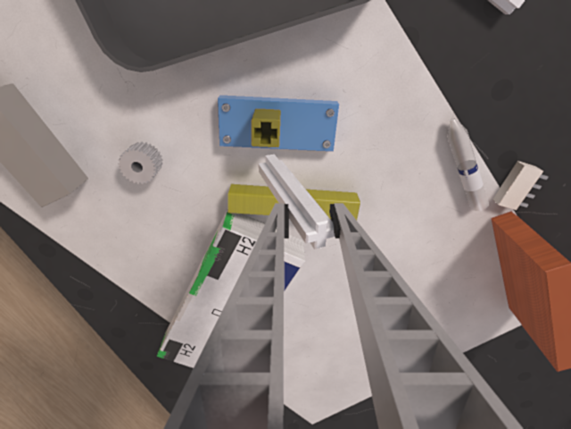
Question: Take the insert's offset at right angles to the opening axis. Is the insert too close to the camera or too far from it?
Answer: Too far

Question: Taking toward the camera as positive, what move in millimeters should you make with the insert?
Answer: 2.8 mm

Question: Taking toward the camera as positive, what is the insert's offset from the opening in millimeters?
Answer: -2.8 mm

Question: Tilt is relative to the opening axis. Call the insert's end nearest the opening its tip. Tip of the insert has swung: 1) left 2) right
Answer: 1

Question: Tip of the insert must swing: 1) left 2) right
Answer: 2

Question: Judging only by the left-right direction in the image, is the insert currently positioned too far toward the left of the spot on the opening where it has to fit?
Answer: No

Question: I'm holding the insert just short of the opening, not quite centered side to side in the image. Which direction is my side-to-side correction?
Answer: Leftward.

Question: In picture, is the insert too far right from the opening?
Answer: Yes
